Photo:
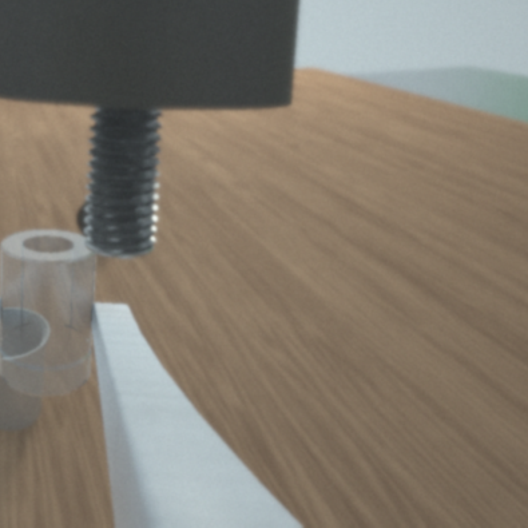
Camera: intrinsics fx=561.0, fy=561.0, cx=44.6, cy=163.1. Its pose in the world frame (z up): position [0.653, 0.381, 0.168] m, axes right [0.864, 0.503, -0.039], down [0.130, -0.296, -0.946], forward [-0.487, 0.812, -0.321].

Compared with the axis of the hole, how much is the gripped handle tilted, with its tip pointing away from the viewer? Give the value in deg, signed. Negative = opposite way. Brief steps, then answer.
If it were straight, the gripped handle would be seen about 71° from end-on
It's seen about 71° from end-on
Its tail end leans 71 - 71 = 0°
Final answer: 0
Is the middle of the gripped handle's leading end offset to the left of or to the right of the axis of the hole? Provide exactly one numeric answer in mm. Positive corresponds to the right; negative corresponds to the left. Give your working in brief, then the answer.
Tip at (118, 246), hole at (48, 243)
Gap along the axis ≈ 10.8 mm
Pushed straight in, it lands at (113, 336)
Its miss has a component of 66.6 px to the right
Scale that way ≈ 7.03 px/mm
Offset = 66.6 / 7.03 = 9.5 mm
Final answer: 9.5
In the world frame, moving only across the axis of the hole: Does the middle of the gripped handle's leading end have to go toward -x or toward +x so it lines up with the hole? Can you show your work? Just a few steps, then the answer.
Move to the right ≈ -9.5 mm, along [0.90, 0.44, -0.06]
Move away from the viewer ≈ 30.7 mm, along [-0.44, 0.89, -0.13]
x: -9.5 × 0.9 + 30.7 × -0.44 = -22.1 mm
Final answer: -x
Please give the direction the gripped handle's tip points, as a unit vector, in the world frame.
[0.01, -0.15, -0.99]
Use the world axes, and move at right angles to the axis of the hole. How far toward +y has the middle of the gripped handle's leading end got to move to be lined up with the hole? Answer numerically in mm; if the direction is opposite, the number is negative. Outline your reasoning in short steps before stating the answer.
Move to the right ≈ -9.5 mm, along [0.90, 0.44, -0.06]
Move away from the viewer ≈ 30.7 mm, along [-0.44, 0.89, -0.13]
y: -9.5 × 0.44 + 30.7 × 0.89 = 23.1 mm
Final answer: 23.1
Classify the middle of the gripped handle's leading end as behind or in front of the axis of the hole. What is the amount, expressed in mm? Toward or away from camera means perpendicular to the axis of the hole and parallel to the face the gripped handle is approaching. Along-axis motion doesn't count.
in front, 30.7 mm
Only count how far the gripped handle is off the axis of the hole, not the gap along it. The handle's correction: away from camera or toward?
Away from the camera.
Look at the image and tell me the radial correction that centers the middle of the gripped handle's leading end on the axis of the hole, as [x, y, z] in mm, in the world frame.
[-22.1, 23.0, -3.6]
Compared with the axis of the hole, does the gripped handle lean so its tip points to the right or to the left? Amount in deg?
0°
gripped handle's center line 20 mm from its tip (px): (128, 64)
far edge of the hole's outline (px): (49, 235)
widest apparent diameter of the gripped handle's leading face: 69 px
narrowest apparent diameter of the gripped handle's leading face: 23 px
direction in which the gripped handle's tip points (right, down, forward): [-0.03, 0.98, 0.19]
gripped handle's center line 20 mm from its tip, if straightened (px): (128, 64)
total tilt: 0°
